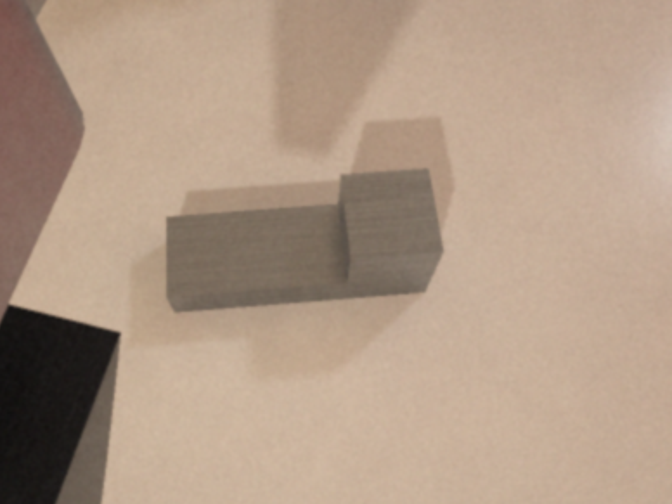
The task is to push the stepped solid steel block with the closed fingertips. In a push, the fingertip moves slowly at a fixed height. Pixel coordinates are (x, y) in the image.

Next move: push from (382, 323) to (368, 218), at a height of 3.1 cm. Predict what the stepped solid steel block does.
It slides, and turns counterclockwise by about 30° (seen from above).
